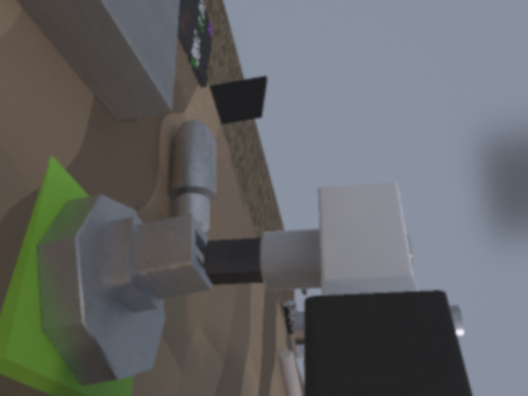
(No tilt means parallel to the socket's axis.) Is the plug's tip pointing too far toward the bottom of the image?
No

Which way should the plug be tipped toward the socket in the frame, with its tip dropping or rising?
dropping

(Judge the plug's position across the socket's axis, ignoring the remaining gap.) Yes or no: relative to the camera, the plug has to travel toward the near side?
No

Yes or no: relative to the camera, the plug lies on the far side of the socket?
No

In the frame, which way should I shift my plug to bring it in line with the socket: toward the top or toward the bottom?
top
